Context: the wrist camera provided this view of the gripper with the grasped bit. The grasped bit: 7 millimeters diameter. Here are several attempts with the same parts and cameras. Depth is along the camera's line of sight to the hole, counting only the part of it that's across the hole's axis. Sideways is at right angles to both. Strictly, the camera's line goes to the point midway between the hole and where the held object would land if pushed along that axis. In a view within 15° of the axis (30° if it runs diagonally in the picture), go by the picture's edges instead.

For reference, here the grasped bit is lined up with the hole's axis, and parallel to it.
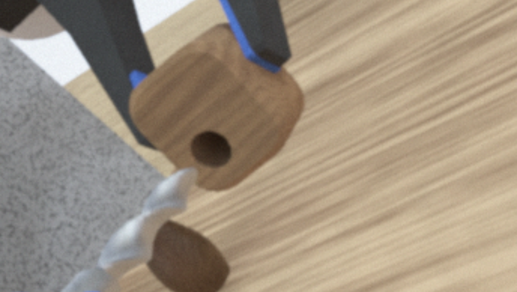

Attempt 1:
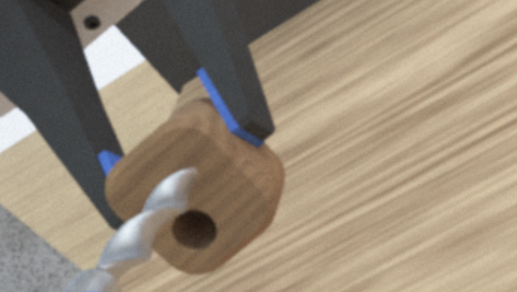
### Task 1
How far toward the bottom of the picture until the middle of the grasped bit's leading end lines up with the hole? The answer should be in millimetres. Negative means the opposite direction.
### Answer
12.0
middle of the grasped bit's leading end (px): [185, 181]

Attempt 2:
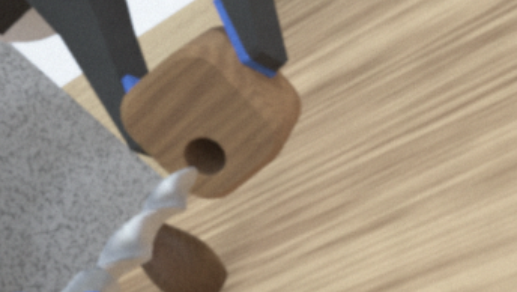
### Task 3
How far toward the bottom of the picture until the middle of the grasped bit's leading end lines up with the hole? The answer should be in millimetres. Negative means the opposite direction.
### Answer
0.0
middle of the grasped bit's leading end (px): [185, 180]

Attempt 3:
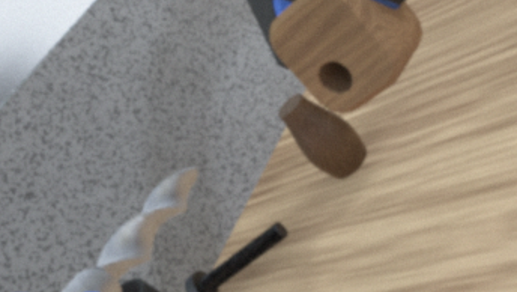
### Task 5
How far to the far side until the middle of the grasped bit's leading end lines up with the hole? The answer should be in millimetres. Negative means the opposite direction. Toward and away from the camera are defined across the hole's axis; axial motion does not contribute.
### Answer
-9.9
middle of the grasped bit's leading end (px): [185, 181]

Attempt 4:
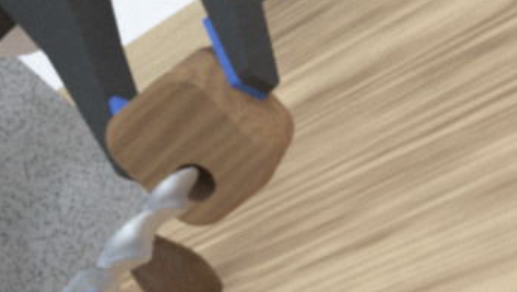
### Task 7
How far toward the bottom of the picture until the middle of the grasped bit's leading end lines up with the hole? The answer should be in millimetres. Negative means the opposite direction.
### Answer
3.1
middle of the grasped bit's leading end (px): [185, 181]

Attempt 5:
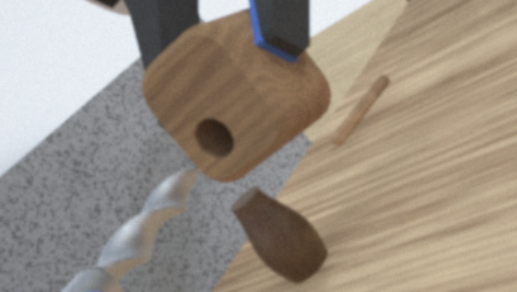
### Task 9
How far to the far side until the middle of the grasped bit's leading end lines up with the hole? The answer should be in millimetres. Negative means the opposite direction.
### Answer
-2.3
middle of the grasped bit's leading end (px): [185, 181]
